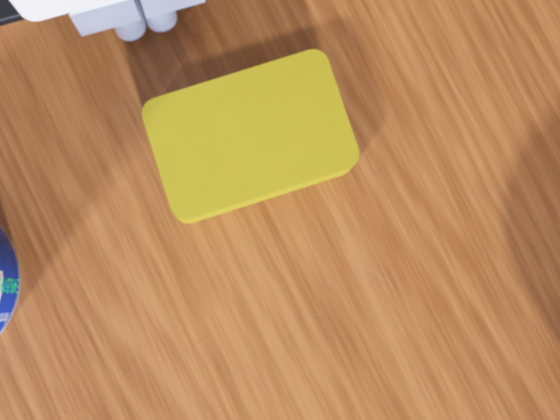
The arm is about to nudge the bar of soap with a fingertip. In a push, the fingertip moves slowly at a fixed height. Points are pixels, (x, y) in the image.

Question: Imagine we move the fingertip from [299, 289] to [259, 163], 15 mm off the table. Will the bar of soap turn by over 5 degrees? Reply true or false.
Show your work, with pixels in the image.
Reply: In the image, it goes mostly up.
The center of mass is at [249, 137].
The push's line passes through the center of mass.
Pushing up, through the center of mass, slides it with almost no turn.
Answer: false
